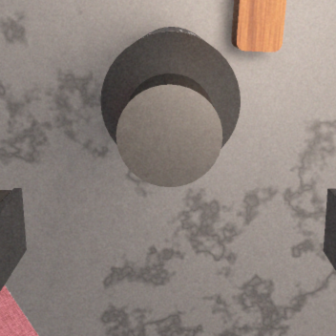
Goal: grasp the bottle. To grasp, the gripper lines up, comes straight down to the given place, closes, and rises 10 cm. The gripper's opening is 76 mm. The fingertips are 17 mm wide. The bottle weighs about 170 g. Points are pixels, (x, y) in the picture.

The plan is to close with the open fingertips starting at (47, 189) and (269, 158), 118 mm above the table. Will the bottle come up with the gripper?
No.
